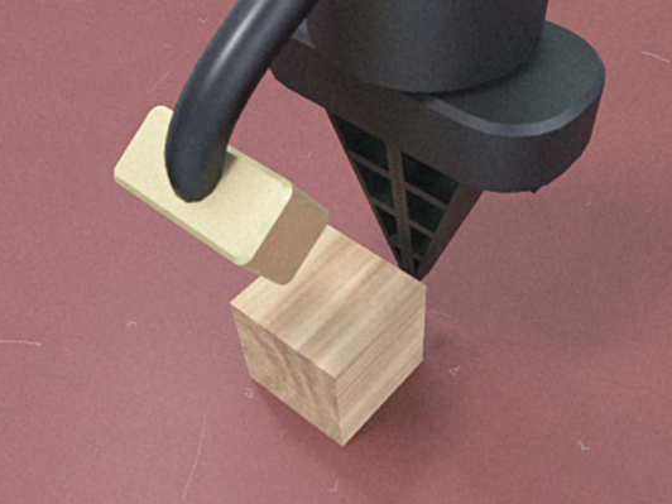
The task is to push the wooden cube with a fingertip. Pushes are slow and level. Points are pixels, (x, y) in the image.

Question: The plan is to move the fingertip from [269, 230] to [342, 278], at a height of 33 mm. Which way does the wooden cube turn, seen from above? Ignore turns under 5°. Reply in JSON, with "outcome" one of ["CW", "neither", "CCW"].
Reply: {"outcome": "CW"}

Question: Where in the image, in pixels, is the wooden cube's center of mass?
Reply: [332, 333]

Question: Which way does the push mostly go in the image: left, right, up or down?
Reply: right
